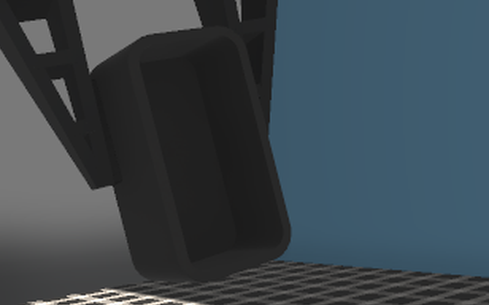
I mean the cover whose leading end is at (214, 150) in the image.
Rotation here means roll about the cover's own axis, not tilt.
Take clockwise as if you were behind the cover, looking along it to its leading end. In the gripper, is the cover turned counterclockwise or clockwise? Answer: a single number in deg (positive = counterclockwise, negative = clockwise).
0
